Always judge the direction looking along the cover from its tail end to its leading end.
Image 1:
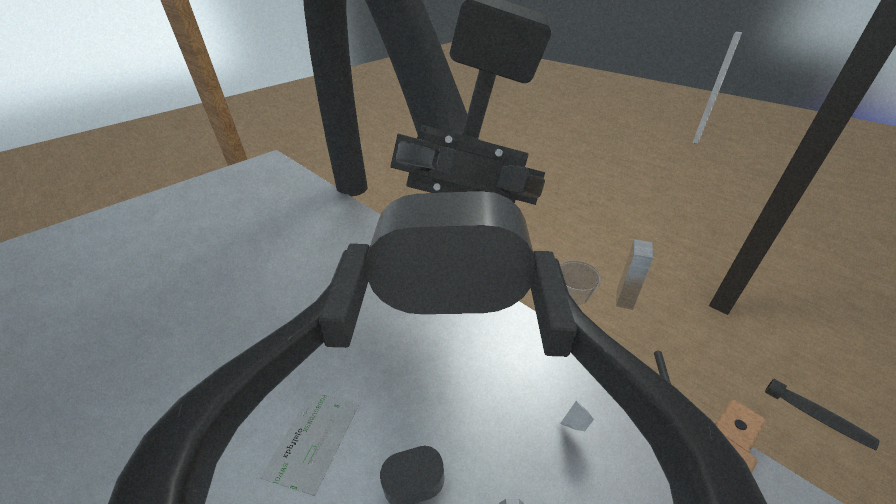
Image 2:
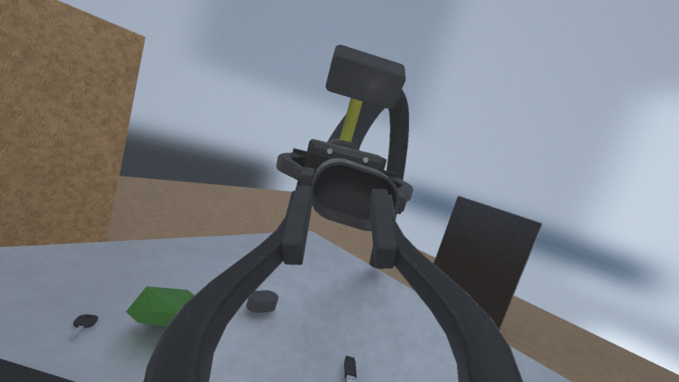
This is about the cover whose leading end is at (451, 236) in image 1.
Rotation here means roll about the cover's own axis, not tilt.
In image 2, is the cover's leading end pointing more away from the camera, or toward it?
toward
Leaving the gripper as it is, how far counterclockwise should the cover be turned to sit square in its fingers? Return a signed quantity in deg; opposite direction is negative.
-5
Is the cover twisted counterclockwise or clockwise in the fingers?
counterclockwise
